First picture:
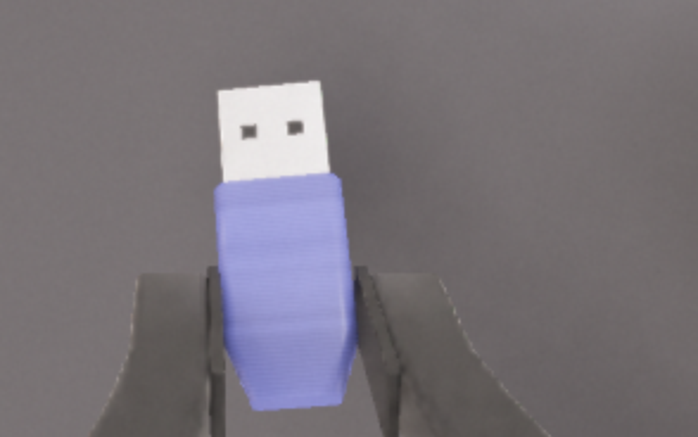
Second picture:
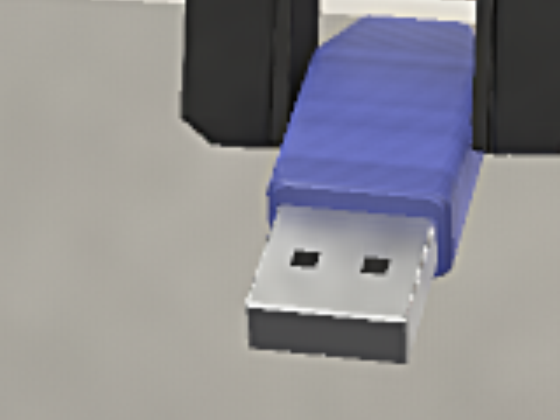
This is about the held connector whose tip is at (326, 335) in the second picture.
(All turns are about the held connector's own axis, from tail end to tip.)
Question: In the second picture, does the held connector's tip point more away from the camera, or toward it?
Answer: toward

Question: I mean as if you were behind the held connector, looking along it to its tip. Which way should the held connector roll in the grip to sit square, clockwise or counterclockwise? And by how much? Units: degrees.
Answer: clockwise, 7°
